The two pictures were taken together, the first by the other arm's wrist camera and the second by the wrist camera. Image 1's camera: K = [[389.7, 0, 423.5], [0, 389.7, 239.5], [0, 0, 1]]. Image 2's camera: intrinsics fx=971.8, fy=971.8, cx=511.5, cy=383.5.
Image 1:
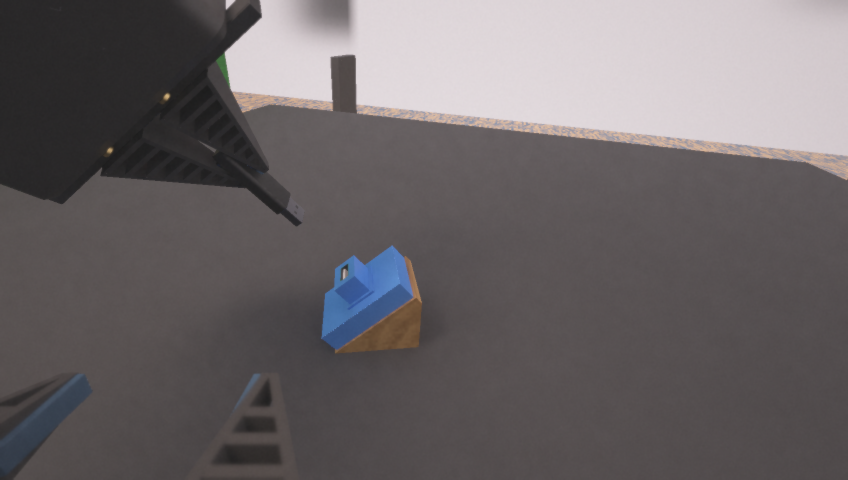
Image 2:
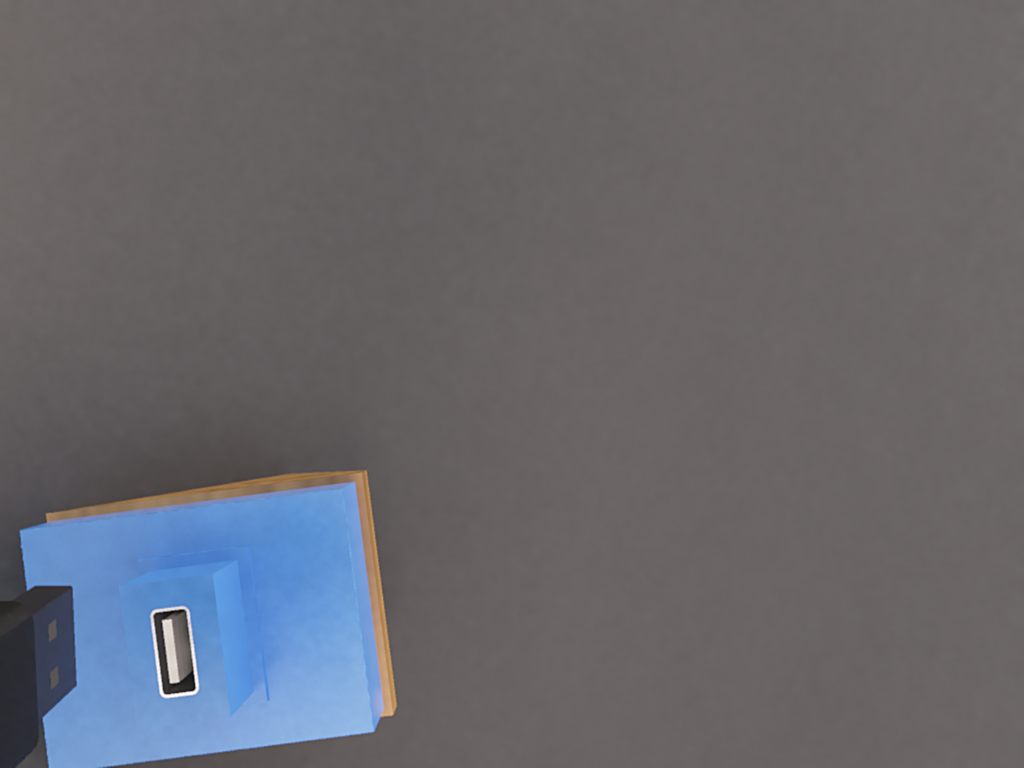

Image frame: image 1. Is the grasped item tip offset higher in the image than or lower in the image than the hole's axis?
higher

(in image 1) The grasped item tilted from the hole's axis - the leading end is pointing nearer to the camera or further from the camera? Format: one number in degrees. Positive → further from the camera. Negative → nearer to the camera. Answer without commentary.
6

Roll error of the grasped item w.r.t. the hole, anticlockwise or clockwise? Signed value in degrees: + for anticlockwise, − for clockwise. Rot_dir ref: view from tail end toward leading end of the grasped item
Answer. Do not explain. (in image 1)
-7

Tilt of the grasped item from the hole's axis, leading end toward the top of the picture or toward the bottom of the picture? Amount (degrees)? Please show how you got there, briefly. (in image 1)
Leading end at (300, 218)
30 mm back along its center line: (257, 180)
If it were straight, that would be at (258, 178)
The difference has a component of 2.1 px toward the bottom of the picture
At about 2.01 px/mm, that's 2.1 / 2.01 = 1.0 mm
Its tail end leans asin(1.0 / 30) = 2° that way, so its leading end points toward the top of the picture
Final answer: 2 degrees up

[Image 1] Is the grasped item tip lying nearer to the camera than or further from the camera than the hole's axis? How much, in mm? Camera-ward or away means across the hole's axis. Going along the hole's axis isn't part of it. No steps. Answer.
10.2 mm further
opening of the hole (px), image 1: (344, 272)
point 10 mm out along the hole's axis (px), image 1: (332, 261)
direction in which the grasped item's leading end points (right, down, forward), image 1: [0.54, 0.61, 0.58]
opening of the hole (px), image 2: (174, 651)
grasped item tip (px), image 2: (56, 635)
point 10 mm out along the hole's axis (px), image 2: (150, 670)
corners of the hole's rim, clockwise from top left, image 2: (152, 612), (186, 608), (196, 691), (163, 695)
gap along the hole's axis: 36.4 mm
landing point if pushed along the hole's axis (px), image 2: (169, 577)
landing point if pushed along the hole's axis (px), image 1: (345, 261)
